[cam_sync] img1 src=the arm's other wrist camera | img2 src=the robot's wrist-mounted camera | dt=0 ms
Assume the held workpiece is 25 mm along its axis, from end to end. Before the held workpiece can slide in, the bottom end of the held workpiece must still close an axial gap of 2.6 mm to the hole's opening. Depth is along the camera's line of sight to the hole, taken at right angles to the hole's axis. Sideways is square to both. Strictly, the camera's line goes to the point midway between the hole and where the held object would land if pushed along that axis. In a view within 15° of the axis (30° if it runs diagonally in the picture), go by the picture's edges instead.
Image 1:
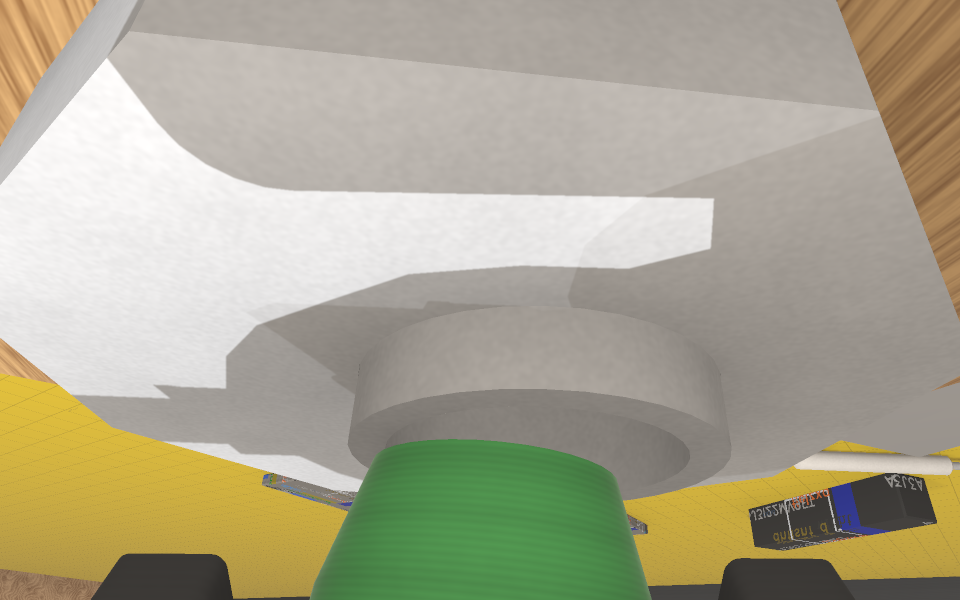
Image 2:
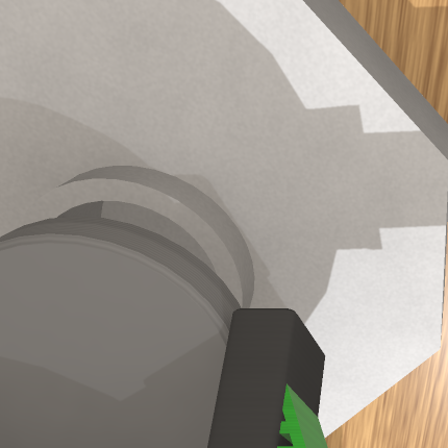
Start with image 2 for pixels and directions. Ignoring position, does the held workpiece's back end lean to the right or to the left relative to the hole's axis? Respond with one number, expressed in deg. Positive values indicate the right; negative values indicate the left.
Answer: 1
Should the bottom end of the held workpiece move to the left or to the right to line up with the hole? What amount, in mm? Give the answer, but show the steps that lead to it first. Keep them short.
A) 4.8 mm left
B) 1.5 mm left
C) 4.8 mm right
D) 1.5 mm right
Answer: Leading end at [151, 301], hole at [130, 284]
Gap along the axis ≈ 2.6 mm
Pushed straight in, it lands at [157, 295]
Its miss has a component of 27.5 px to the right
Scale that way ≈ 5.71 px/mm
Offset = 27.5 / 5.71 = 4.8 mm
=> A
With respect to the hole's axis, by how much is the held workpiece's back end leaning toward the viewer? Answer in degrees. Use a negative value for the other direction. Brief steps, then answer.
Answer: If it were straight, the held workpiece would be seen about 37° from end-on
It's seen about 34° from end-on
Its back end leans 37 - 34 = 3° toward the viewer, so its leading end points away from the viewer
=> 3
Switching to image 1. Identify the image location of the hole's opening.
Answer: [534, 461]
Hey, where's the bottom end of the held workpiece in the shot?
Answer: [493, 477]
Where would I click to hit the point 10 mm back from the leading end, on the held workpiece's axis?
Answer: [485, 579]
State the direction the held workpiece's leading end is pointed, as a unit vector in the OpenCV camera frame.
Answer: [0.09, -0.87, 0.49]
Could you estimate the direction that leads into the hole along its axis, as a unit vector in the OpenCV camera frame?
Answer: [0.05, -0.86, 0.51]
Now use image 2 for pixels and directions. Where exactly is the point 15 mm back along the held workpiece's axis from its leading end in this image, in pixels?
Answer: [117, 341]
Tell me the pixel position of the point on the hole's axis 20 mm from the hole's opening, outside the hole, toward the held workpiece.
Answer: [74, 338]
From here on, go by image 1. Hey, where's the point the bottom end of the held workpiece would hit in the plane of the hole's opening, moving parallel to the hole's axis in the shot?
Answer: [494, 452]
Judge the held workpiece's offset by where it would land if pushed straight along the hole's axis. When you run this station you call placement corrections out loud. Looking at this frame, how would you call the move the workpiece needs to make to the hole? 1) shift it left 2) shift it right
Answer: 2
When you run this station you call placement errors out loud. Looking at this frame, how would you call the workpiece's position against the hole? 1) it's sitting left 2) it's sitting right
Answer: 1
